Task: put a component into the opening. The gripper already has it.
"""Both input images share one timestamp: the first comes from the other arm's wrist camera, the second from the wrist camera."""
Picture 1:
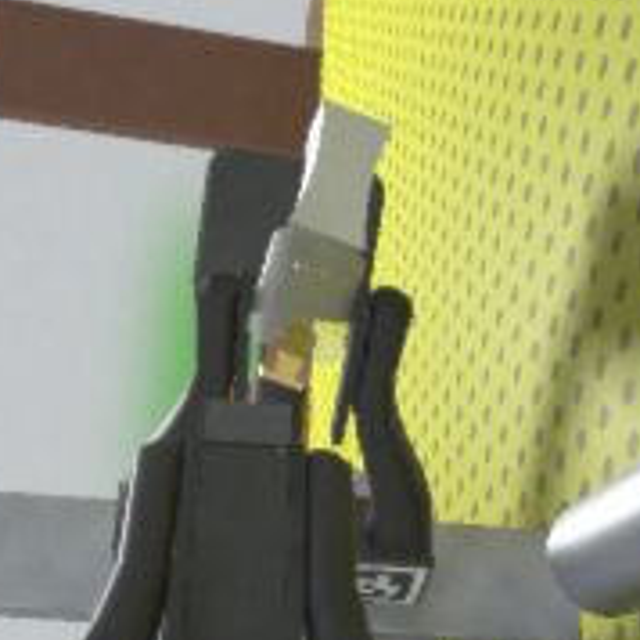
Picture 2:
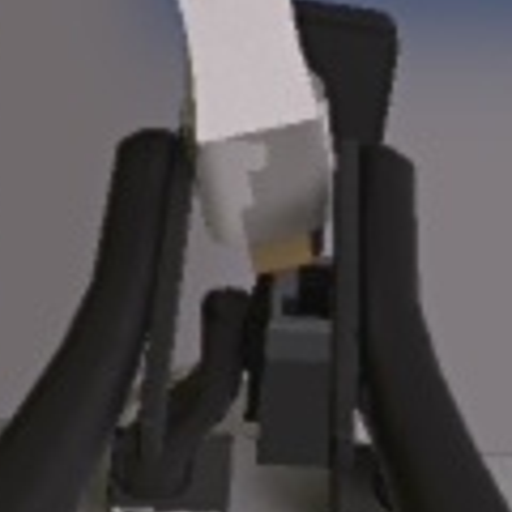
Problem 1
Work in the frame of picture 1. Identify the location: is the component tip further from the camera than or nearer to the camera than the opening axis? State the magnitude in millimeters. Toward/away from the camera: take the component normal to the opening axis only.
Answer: further, 3 mm
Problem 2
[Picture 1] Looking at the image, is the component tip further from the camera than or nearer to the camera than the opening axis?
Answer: further
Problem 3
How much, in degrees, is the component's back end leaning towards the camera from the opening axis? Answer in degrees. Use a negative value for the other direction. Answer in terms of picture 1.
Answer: 5
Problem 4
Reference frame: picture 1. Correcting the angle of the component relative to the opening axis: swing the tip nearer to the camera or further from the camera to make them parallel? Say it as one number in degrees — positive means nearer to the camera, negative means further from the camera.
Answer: 5
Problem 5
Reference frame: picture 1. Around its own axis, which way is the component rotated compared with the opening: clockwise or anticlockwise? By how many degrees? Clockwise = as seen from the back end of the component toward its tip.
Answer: anticlockwise, 14 deg
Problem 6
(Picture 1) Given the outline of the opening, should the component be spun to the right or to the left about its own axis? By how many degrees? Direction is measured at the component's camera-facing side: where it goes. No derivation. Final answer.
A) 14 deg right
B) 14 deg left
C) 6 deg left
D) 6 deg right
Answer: B
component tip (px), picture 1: [287, 370]
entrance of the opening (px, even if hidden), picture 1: [247, 427]
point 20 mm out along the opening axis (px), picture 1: [256, 300]
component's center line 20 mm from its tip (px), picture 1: [319, 248]
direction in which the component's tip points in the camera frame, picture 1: [-0.20, 0.81, -0.55]
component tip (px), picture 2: [277, 246]
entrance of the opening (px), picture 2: [314, 290]
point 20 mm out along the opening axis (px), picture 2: [330, 173]
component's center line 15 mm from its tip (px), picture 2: [257, 135]
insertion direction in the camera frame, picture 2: [-0.09, 0.56, 0.82]
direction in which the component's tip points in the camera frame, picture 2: [0.08, 0.63, 0.77]
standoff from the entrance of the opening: 12 mm
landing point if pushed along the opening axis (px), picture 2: [271, 312]
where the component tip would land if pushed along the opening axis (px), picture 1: [283, 447]
